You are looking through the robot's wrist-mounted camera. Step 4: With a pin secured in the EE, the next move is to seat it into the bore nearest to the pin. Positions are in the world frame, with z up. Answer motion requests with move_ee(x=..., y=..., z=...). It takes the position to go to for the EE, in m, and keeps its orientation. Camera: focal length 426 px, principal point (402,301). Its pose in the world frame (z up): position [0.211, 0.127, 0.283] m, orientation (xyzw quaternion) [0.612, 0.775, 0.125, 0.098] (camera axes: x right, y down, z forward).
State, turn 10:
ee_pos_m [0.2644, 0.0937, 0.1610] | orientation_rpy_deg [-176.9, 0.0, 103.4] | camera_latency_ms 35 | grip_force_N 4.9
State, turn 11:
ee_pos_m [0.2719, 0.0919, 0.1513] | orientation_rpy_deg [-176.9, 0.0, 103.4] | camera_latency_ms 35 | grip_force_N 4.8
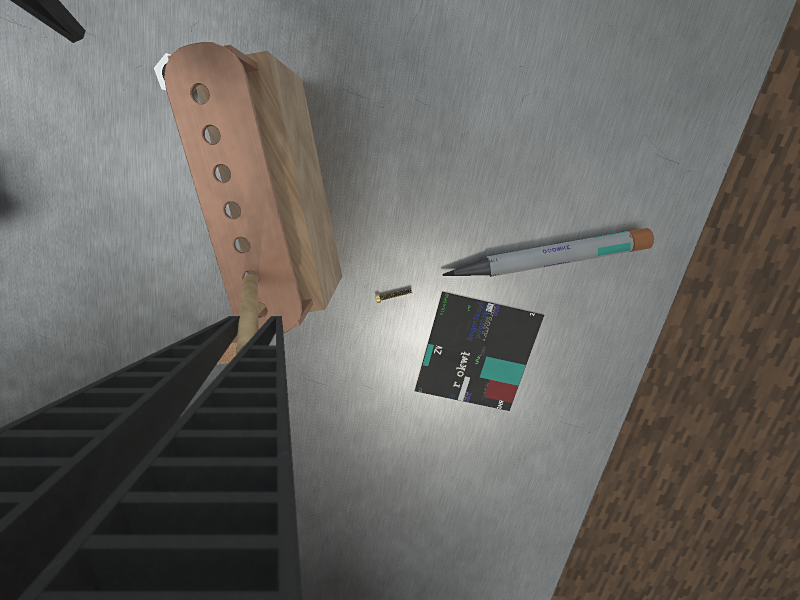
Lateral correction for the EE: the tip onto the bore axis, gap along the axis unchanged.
move_ee(x=0.2720, y=0.0911, z=0.1513)
